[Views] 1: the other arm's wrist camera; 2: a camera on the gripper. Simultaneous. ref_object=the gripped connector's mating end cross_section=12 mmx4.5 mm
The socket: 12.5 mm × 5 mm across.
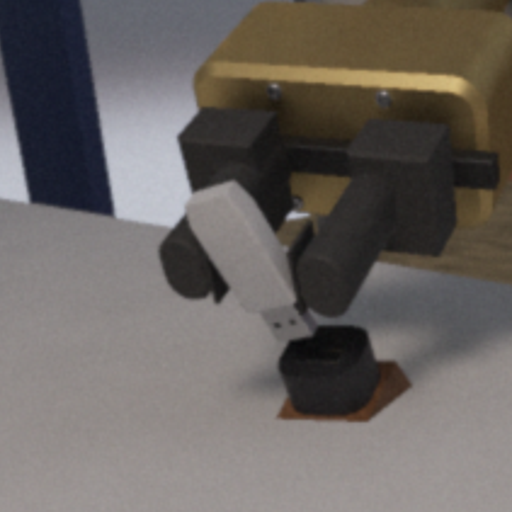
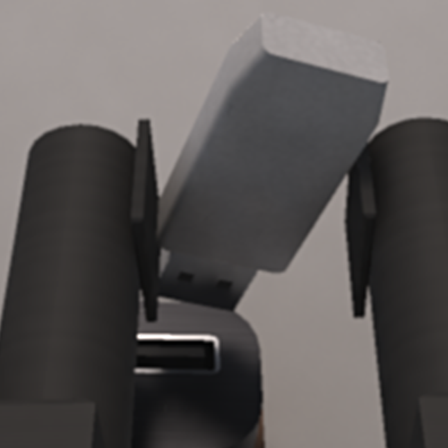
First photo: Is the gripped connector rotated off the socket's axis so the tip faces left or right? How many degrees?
right, 12 degrees
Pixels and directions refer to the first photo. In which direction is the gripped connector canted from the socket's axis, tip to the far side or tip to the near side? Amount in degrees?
near side, 7 degrees
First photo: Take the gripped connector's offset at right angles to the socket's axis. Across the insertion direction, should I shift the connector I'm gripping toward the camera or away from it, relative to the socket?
I should shift it away from the camera.
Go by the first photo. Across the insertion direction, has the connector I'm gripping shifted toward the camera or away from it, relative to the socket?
It has shifted toward the camera.
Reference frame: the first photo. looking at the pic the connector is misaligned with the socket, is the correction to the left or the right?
to the right
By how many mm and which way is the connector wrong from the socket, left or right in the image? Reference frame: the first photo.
3.6 mm left
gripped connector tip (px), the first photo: (298, 334)
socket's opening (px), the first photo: (320, 357)
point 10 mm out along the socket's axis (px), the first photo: (310, 328)
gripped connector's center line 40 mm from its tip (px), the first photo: (222, 214)
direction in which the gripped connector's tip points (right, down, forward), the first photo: [0.44, 0.69, 0.58]
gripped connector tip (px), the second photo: (191, 291)
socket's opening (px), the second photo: (170, 354)
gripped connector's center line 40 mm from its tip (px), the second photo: (302, 88)
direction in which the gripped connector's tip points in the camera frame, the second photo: [-0.34, 0.66, 0.67]
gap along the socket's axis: 10.6 mm
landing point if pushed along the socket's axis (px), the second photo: (186, 334)
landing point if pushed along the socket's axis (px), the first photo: (308, 364)
